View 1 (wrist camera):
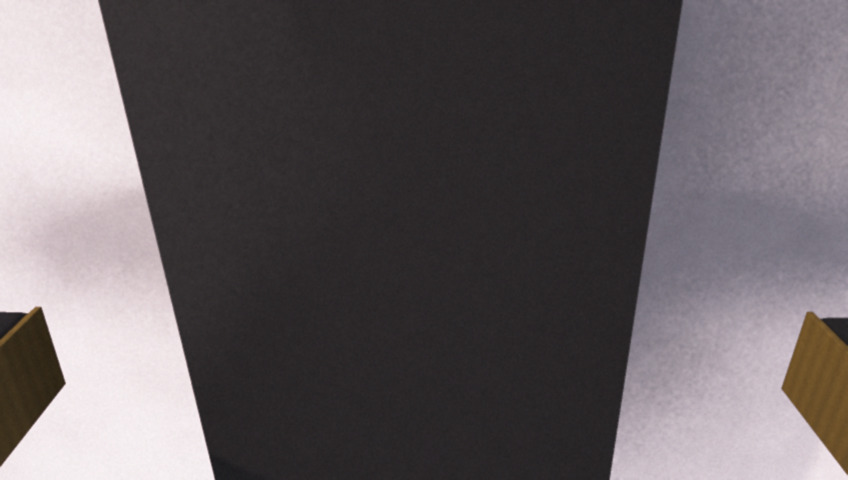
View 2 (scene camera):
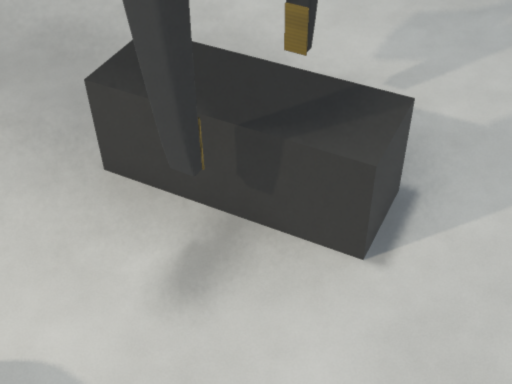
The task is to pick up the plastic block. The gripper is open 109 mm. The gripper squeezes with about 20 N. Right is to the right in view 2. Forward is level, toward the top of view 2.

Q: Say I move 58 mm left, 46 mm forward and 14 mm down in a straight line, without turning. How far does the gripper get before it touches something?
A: All the way
